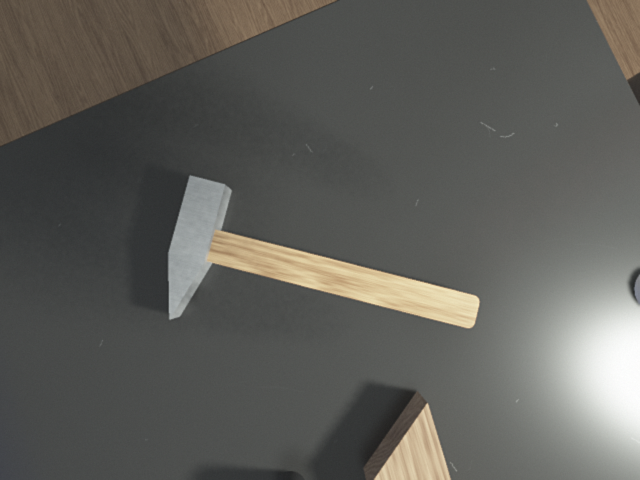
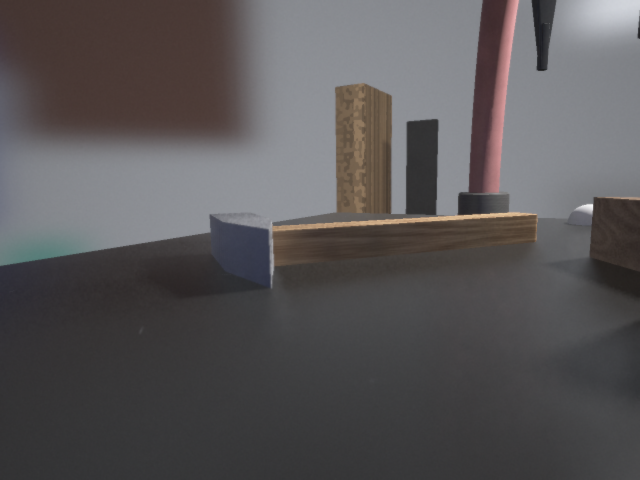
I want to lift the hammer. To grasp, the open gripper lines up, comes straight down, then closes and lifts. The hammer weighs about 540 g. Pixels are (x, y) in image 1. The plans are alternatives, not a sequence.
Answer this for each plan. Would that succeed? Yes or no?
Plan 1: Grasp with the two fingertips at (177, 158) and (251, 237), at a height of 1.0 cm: No
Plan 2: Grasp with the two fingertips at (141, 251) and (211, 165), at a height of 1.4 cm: No
